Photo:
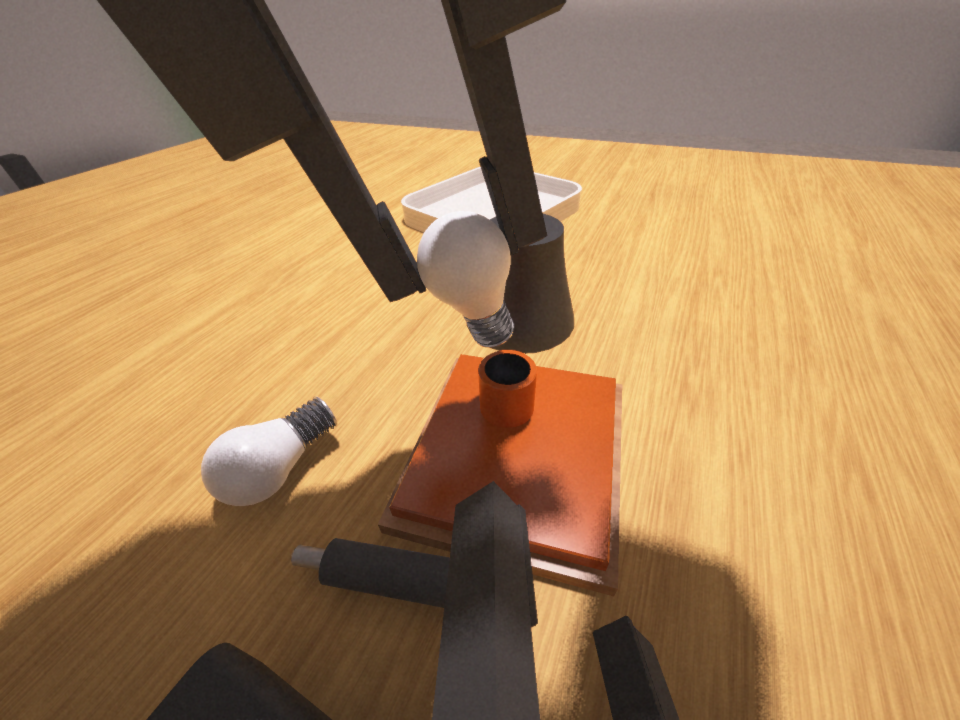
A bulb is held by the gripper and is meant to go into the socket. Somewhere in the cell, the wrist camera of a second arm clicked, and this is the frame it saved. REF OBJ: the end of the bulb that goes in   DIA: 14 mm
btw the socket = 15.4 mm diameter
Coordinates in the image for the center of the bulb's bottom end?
(493, 332)
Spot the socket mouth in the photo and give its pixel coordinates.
(507, 368)
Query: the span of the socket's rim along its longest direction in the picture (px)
46 px
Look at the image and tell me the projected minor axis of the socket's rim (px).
32 px
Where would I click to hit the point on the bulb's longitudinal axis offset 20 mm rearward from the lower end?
(475, 287)
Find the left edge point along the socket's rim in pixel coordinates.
(484, 368)
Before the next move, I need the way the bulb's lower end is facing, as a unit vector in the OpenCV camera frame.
[0.30, 0.61, 0.74]
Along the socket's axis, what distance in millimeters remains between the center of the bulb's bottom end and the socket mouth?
10.5 mm
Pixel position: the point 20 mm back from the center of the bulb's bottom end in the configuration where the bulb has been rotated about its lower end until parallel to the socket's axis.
(493, 278)
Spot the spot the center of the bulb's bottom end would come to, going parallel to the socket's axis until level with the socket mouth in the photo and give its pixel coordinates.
(494, 356)
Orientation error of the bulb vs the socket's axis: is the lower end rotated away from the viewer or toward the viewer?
away
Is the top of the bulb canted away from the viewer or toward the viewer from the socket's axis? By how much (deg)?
toward, 9°
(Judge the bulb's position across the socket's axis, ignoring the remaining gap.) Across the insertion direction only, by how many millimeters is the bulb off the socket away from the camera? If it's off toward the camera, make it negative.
+6.0 mm
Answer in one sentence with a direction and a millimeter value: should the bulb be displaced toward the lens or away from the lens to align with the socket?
It should be displaced 6.0 mm toward the lens.
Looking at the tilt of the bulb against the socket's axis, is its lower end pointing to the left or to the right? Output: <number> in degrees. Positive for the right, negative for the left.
15
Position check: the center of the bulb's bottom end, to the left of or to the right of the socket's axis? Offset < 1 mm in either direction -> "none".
left
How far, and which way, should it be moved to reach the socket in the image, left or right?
4.5 mm right
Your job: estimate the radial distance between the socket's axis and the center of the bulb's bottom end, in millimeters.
7.5 mm
